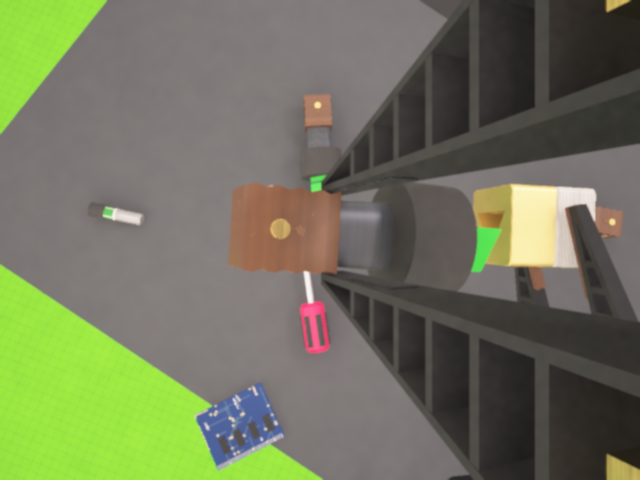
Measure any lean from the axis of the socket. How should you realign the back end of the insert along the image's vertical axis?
Tilt it down
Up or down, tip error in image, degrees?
Down 2°
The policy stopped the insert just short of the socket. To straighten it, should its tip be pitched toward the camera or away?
Its tip should be pitched toward the camera.
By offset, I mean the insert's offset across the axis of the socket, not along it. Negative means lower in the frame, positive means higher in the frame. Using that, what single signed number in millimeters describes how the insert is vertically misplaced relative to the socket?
-7.0 mm
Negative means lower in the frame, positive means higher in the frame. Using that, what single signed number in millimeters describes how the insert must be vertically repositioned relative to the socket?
+7.0 mm
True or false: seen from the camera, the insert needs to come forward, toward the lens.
False
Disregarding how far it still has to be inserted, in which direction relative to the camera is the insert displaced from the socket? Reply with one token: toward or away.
toward
